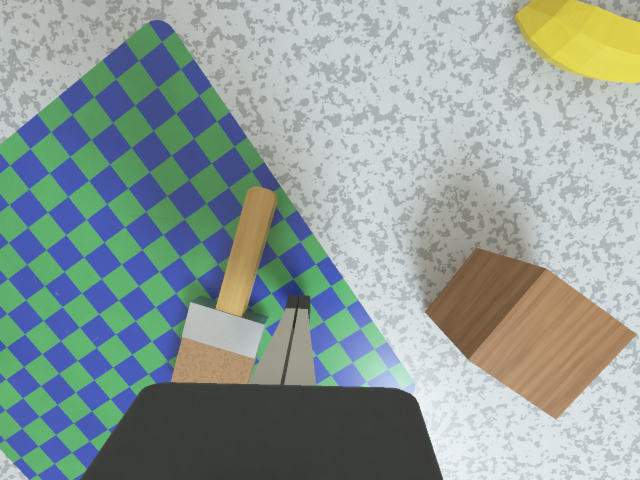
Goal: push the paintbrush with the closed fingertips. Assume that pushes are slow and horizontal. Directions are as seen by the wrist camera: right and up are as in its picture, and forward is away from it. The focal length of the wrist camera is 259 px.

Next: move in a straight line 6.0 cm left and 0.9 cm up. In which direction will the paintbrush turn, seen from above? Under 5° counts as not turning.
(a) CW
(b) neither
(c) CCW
c

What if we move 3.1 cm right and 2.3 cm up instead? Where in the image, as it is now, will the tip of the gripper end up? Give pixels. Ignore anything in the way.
(344, 269)

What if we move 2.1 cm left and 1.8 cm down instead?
(268, 329)
